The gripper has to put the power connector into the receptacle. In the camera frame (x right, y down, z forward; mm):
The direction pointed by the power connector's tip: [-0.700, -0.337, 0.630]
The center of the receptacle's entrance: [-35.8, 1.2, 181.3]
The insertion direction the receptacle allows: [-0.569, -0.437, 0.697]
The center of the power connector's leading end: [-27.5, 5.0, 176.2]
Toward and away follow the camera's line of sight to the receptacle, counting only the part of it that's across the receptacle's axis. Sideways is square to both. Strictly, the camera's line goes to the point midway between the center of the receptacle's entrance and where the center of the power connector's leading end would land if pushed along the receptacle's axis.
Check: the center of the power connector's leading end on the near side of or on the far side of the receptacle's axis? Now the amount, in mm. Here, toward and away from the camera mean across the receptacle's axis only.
2.2 mm to the far side
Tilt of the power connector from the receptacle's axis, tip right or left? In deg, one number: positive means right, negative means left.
-10
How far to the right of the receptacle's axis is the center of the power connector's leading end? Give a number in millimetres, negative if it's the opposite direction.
2.5
